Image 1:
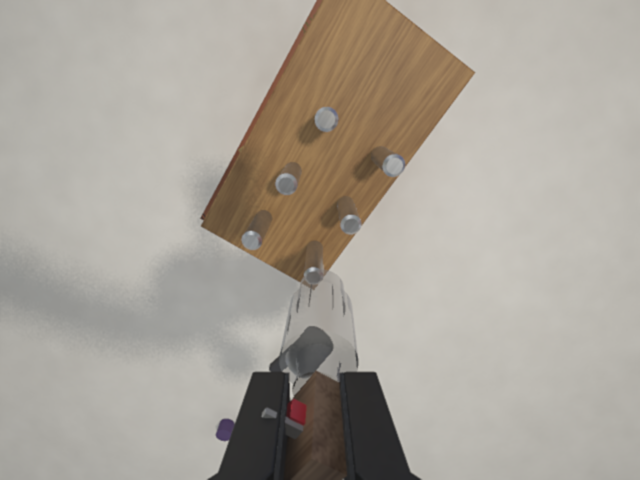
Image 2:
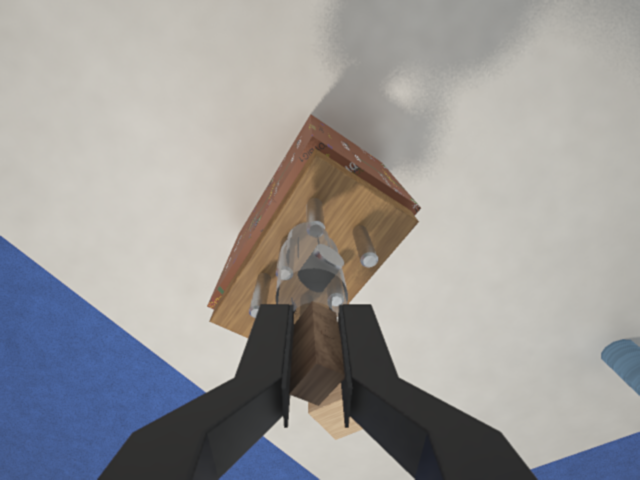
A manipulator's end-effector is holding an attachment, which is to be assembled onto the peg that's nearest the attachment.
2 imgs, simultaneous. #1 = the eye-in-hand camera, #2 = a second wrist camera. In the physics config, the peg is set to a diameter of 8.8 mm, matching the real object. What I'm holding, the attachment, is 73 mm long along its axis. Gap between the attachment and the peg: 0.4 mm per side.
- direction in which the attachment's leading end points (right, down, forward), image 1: [0.04, -0.37, 0.93]

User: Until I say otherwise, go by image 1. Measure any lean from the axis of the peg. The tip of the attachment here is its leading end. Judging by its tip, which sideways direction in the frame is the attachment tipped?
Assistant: Right

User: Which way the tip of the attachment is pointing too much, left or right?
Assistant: It points too much to the right.
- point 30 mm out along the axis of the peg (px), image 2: [317, 265]
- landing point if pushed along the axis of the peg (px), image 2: [308, 231]
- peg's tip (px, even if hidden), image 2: [315, 230]
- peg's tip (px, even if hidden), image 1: [313, 277]
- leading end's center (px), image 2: [308, 241]

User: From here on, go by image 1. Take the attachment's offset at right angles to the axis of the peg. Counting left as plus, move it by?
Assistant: 4 mm

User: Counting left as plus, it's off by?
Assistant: -4 mm
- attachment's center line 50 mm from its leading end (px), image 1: [317, 388]
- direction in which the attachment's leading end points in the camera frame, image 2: [-0.05, -0.44, 0.90]
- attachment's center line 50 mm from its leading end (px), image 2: [313, 318]

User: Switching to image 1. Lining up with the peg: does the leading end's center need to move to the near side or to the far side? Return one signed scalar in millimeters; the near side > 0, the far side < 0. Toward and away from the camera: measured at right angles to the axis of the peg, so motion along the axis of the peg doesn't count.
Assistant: 0
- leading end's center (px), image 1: [321, 288]
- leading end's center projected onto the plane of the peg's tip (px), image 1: [321, 277]
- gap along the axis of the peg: 10 mm

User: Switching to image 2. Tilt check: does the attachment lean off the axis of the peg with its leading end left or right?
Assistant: left

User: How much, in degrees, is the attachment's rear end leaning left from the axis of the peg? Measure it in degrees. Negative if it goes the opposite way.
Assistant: -2
